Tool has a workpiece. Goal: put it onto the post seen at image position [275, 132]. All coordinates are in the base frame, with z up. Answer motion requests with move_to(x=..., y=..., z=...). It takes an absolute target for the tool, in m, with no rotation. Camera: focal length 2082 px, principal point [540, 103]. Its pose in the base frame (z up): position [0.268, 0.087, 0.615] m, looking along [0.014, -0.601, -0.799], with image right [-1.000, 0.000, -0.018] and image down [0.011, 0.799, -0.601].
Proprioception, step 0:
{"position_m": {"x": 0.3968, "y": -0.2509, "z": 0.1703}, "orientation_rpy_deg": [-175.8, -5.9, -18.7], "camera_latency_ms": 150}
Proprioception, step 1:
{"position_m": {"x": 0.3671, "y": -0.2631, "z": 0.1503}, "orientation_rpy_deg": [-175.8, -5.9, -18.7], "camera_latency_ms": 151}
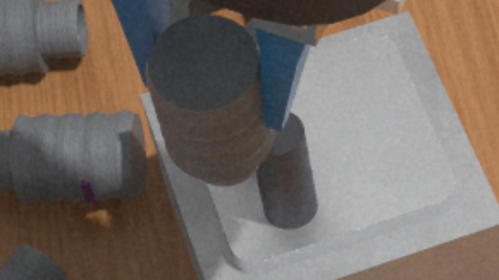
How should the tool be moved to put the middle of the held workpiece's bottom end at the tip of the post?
move_to(x=0.3554, y=-0.2807, z=0.1367)
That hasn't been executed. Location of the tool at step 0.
{"x": 0.3968, "y": -0.2509, "z": 0.1703}
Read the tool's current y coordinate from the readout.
-0.2631 m
